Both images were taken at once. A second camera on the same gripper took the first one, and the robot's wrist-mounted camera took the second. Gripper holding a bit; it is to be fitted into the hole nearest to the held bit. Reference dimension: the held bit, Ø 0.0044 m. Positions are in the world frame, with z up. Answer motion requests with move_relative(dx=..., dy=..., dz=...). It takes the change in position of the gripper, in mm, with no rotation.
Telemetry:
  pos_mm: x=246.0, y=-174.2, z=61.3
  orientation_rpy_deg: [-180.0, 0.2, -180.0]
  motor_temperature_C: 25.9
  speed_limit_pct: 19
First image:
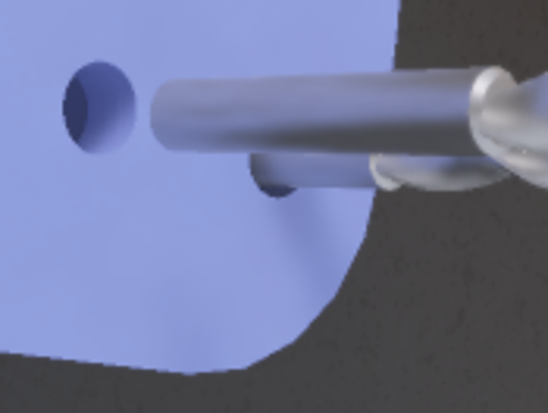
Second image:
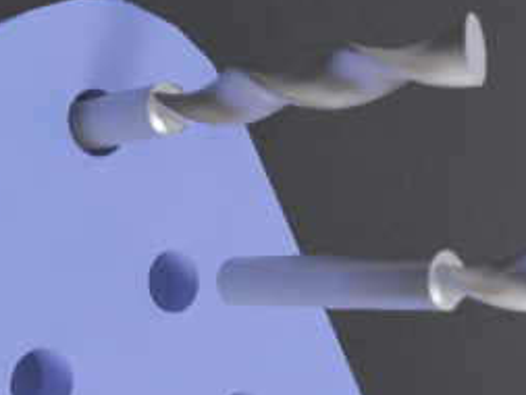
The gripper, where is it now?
x=246.0, y=-174.2, z=61.3
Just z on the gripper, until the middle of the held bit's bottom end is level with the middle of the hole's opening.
move_relative(dx=0.0, dy=0.0, dz=-7.5)
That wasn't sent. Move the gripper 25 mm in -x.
move_relative(dx=-25.0, dy=0.0, dz=0.0)
